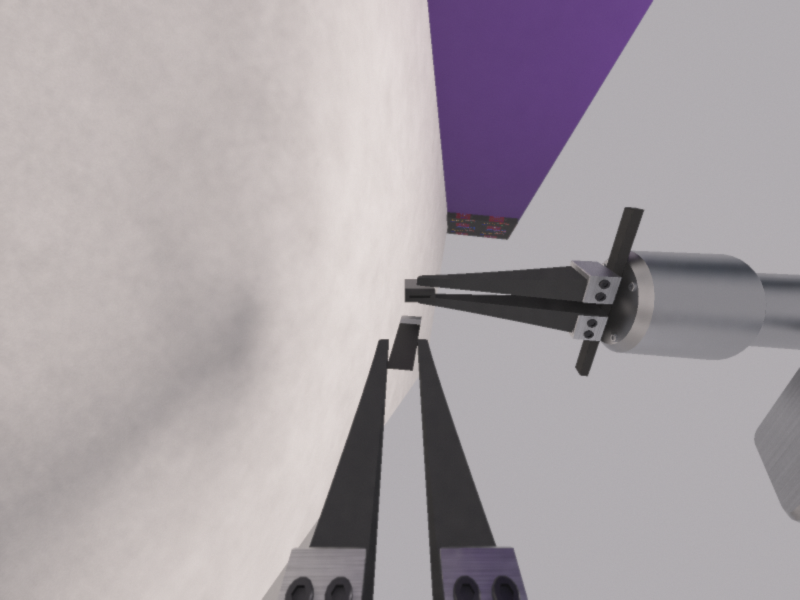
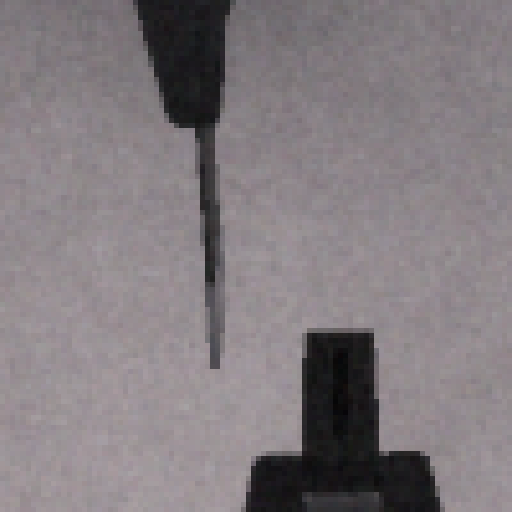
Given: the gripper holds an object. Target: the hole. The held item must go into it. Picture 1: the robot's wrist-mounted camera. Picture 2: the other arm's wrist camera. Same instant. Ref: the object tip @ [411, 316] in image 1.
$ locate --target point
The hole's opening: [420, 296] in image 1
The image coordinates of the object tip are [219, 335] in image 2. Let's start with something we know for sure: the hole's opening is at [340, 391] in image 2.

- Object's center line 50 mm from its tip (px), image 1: [400, 363]
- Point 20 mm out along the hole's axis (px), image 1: [421, 310]
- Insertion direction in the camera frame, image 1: [-0.01, -0.42, 0.91]
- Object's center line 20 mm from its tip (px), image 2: [207, 165]
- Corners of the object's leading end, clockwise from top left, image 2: [218, 304], [227, 304], [220, 368], [210, 369]
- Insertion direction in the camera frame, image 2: [0.02, 0.80, 0.61]
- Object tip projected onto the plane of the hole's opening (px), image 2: [221, 360]
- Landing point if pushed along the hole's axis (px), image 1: [411, 314]
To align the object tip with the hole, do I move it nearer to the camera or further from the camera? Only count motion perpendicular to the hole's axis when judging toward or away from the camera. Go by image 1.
Nearer
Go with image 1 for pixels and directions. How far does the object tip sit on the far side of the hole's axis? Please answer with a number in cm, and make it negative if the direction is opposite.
1.2
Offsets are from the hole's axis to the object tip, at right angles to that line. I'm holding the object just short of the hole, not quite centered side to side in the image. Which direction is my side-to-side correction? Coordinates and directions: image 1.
Rightward.
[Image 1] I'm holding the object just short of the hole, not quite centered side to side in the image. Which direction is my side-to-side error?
Leftward.
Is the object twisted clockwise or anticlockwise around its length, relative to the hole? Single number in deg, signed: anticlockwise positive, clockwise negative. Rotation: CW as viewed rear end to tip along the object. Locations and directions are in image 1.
0.0
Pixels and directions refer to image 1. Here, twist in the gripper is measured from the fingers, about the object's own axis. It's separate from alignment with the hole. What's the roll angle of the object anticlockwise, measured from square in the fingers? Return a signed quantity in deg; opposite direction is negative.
0.0
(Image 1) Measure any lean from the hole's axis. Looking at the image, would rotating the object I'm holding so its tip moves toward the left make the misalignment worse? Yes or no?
No
